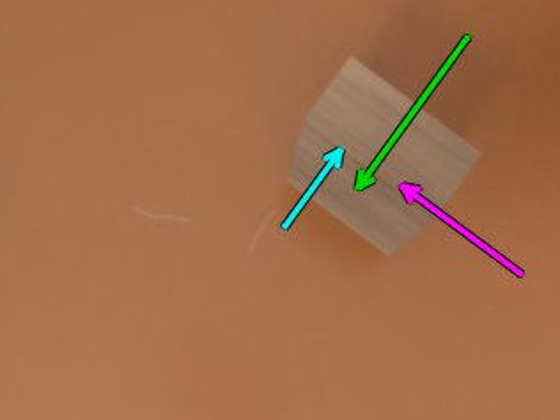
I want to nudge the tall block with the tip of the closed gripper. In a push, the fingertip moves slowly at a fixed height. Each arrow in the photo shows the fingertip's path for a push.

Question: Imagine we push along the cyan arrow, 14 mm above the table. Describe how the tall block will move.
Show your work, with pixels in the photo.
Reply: The push goes from (284, 226) to (339, 150).
In the photo, it goes mostly up.
The center of mass is at (372, 168). Projected to the push's height, it's at (363, 182).
The push's line passes left of the center of mass.
Pushing up, left of the center of mass, turns it clockwise.
Answer: It slides, and turns clockwise by about 25° (seen from above).
